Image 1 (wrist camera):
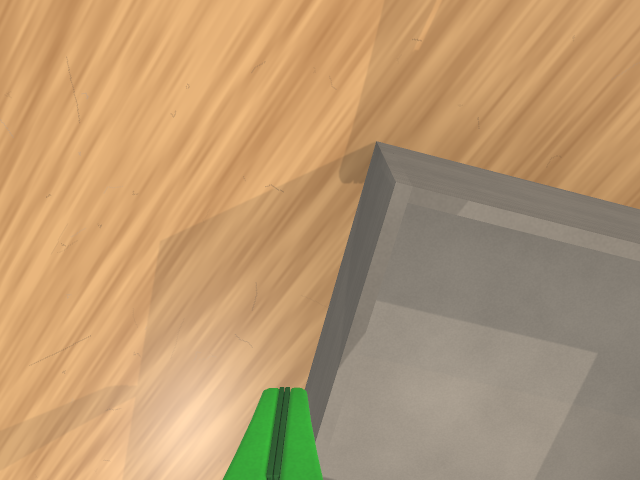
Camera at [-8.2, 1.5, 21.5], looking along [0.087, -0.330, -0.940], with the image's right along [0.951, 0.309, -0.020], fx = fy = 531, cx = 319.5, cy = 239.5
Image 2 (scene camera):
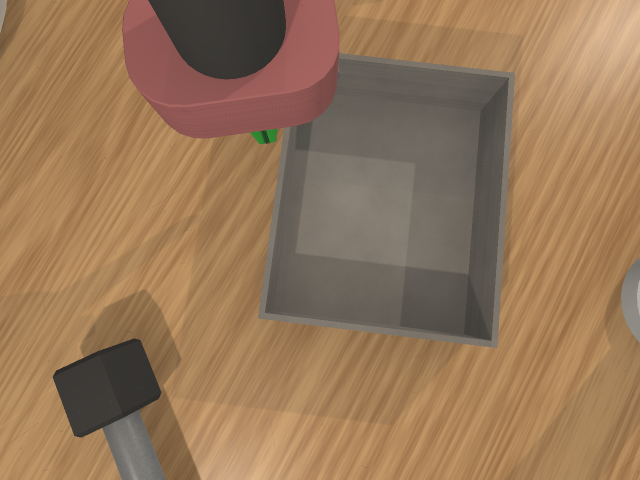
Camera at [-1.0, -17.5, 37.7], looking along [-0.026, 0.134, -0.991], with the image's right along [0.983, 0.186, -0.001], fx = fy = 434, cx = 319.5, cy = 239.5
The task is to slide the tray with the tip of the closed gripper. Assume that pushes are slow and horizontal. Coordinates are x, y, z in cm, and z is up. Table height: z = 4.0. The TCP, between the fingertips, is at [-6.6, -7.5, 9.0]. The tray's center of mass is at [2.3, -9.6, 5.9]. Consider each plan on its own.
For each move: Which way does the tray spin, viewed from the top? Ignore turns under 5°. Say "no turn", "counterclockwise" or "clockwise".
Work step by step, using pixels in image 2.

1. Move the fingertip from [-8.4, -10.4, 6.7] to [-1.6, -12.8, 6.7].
Center of mass: [383, 203]
Path: [238, 184] to [324, 233]
Looking along the push, its line passes 4.3 cm right of the center of mass.
Pushing on the right turns it counterclockwise.
Answer: counterclockwise

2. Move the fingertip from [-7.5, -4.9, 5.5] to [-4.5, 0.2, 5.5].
Center of mass: [383, 203]
Path: [268, 123] to [317, 69]
Looking along the push, its line passes 10.8 cm left of the center of mass.
Pushing on the left turns it clockwise.
Answer: clockwise
